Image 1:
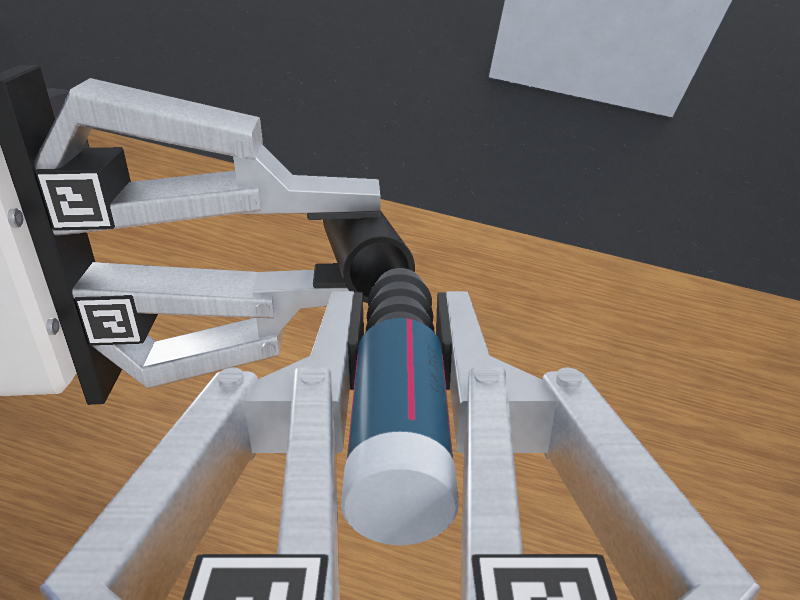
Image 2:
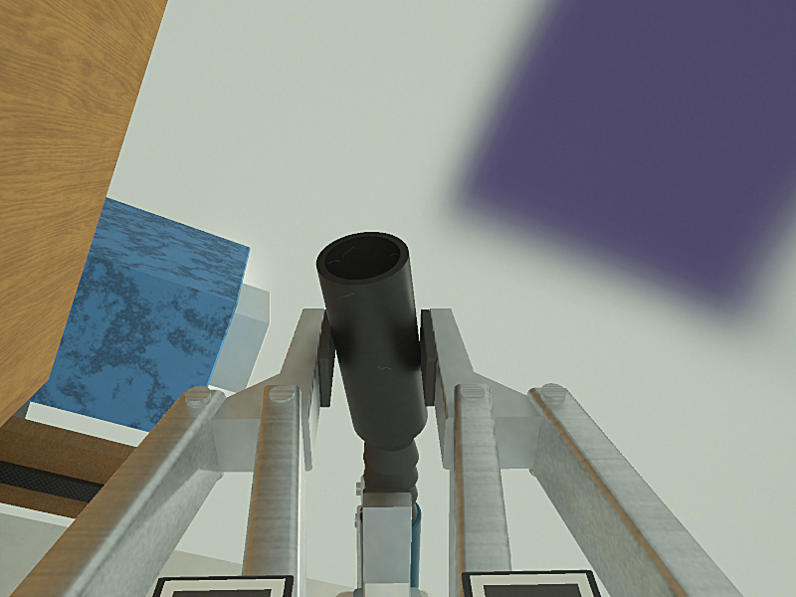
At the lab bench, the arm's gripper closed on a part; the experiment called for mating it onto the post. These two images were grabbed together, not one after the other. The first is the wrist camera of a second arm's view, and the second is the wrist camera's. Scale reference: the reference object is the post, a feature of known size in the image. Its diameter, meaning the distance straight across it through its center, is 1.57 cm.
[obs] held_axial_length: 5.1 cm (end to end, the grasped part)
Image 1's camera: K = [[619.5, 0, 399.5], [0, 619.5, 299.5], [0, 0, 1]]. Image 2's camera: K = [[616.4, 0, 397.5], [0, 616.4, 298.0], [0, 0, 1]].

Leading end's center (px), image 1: (379, 271)
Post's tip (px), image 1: (399, 289)
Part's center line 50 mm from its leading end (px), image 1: (352, 220)
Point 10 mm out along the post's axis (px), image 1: (399, 270)
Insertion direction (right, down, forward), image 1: [0.00, 0.51, -0.86]
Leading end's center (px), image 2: (390, 417)
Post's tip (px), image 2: (391, 437)
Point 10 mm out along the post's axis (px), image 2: (391, 406)
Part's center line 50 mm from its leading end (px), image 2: (362, 258)
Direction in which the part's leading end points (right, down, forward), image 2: [0.11, 0.78, 0.61]
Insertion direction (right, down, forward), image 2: [-0.01, 0.90, 0.43]
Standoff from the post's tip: 10.6 mm
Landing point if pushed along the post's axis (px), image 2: (389, 449)
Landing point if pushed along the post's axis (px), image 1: (378, 290)
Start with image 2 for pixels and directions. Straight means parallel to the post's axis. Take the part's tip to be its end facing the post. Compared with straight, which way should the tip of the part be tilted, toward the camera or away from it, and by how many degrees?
Toward the camera, 13°
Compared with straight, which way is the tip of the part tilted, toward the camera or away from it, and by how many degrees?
Away from the camera, 13°
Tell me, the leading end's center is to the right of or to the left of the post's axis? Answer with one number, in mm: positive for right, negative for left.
-0.3
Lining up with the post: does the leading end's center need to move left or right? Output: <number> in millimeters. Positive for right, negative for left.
+0.3
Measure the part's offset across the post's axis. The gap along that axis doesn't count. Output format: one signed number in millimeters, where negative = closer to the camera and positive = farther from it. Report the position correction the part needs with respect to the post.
5.4
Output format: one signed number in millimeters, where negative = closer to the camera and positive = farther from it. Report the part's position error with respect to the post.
-5.4
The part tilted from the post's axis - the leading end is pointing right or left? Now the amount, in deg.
Right, 7°
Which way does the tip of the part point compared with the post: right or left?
Right
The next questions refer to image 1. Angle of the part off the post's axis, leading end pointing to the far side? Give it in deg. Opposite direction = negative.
-8
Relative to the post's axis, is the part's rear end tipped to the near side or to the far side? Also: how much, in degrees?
Far side, 8°
